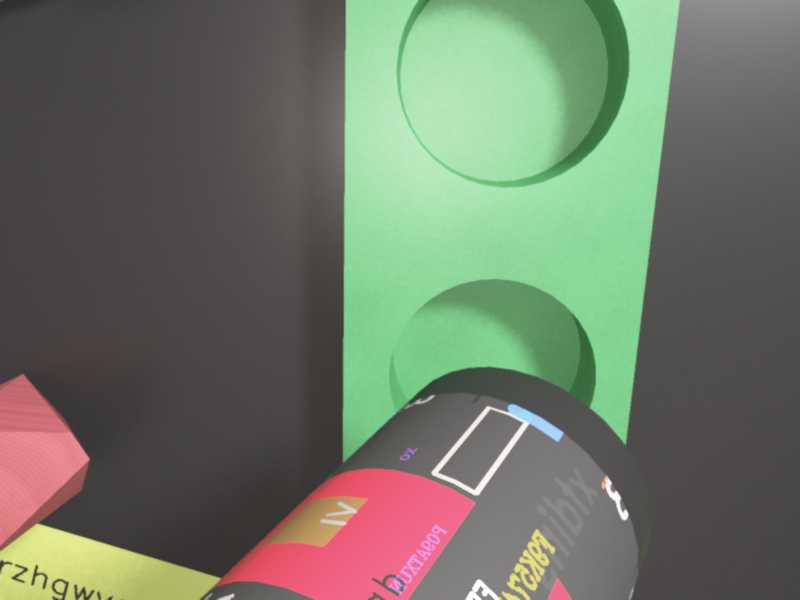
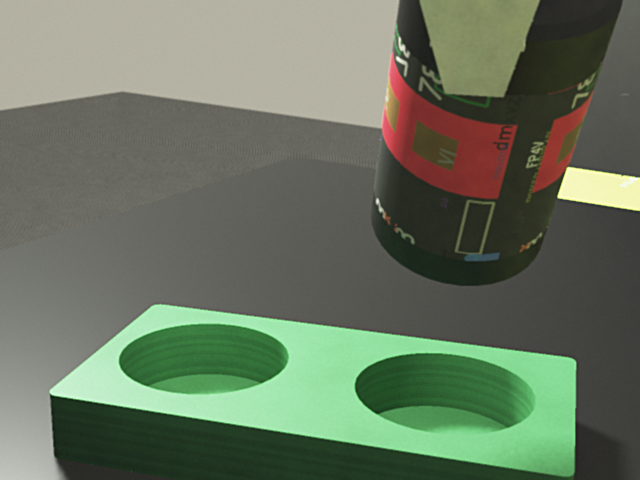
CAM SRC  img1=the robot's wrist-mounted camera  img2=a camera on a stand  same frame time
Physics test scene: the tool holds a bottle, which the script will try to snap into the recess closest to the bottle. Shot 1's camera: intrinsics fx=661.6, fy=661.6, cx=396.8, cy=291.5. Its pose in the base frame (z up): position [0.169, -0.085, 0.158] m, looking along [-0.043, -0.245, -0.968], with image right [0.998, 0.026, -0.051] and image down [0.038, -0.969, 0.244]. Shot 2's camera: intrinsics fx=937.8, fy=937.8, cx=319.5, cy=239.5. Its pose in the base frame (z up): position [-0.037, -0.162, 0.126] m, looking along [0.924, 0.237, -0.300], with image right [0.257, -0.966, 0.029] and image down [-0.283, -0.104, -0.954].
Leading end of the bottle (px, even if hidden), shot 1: [517, 479]
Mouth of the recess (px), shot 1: [491, 379]
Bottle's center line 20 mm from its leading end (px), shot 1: [463, 562]
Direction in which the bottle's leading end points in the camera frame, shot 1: [0.51, -0.34, 0.79]
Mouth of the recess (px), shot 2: [444, 390]
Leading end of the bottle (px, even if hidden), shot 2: [455, 226]
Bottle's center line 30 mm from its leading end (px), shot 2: [477, 131]
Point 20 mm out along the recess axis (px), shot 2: [449, 318]
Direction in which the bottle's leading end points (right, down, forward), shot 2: [-0.06, 0.68, 0.73]
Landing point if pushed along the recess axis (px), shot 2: [443, 389]
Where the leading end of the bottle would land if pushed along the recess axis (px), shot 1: [492, 378]

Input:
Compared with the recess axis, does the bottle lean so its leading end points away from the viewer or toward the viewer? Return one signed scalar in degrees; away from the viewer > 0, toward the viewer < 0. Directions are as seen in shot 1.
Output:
-1

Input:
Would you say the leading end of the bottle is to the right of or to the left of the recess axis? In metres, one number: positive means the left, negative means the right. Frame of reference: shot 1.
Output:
-0.0003
